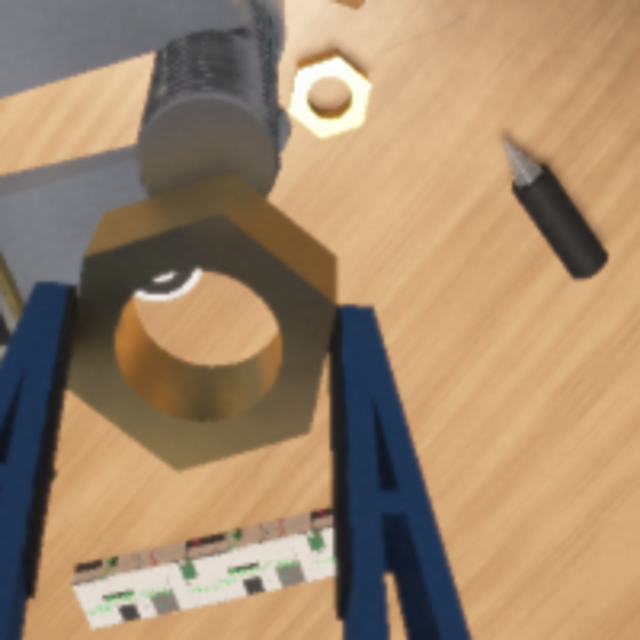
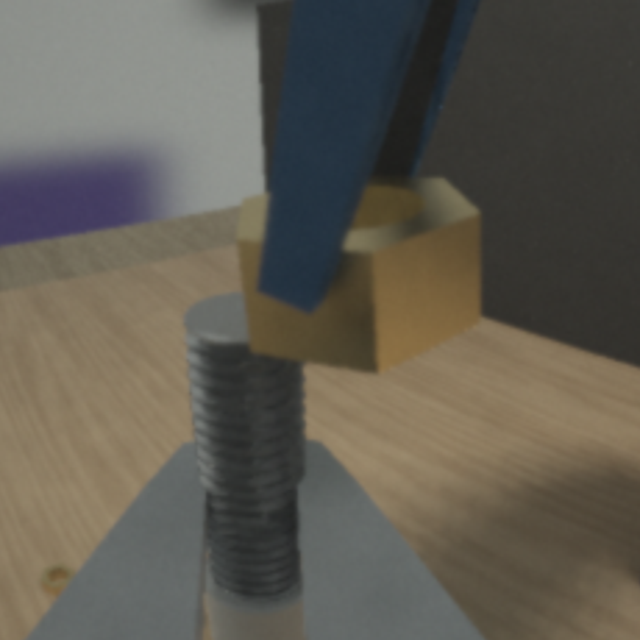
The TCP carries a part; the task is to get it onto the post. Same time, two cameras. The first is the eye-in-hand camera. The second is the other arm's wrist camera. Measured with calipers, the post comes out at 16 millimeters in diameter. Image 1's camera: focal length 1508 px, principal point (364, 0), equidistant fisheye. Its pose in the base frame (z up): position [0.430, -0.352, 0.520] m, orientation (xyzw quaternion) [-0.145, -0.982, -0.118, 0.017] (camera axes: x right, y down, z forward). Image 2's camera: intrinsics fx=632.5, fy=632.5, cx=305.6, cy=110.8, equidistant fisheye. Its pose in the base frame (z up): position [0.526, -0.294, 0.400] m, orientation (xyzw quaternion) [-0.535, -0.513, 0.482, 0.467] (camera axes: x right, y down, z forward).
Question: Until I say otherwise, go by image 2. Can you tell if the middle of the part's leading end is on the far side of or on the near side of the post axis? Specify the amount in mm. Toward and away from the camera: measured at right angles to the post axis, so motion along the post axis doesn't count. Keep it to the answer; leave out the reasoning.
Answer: 4.5 mm to the near side
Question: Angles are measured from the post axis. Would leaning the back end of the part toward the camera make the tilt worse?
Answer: Yes
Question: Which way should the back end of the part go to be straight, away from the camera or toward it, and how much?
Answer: Away from the camera, 2 degrees.
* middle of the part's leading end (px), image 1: (209, 296)
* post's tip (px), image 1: (207, 162)
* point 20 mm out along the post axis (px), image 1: (200, 237)
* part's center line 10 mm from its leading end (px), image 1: (201, 333)
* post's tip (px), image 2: (243, 312)
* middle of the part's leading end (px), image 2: (358, 312)
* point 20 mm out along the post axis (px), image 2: (237, 160)
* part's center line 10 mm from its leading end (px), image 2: (353, 235)
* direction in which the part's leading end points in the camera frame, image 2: [0.08, 0.99, 0.15]
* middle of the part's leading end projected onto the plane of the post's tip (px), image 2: (358, 326)
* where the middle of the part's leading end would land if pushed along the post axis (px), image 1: (210, 288)
